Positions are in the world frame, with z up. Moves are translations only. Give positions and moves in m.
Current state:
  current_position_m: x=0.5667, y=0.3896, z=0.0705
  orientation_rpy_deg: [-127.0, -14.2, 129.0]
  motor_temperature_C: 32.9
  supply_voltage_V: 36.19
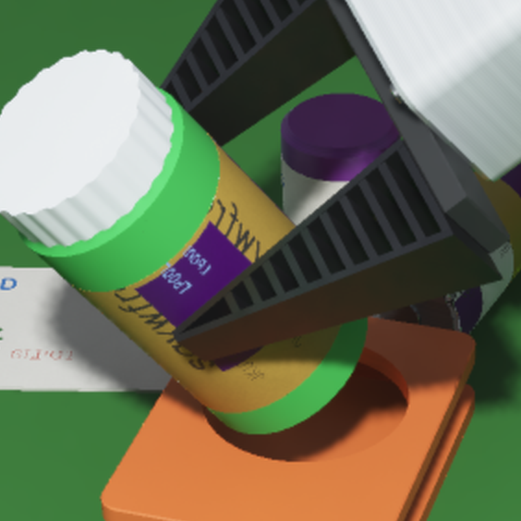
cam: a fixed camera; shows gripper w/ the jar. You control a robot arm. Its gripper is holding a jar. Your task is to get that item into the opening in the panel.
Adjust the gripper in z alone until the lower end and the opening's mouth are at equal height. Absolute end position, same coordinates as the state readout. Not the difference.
x=0.5667, y=0.3896, z=0.0551
